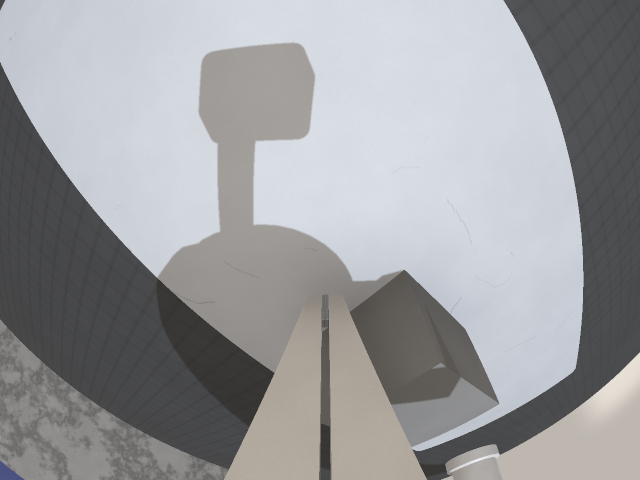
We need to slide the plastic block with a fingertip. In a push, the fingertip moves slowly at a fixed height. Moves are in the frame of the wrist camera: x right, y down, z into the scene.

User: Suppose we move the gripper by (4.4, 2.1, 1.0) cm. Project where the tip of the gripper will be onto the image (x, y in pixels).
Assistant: (407, 329)

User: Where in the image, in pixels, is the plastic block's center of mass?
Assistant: (409, 371)

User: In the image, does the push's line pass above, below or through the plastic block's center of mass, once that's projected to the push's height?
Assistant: Above it

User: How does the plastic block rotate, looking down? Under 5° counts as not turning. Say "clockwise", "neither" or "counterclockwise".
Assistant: clockwise
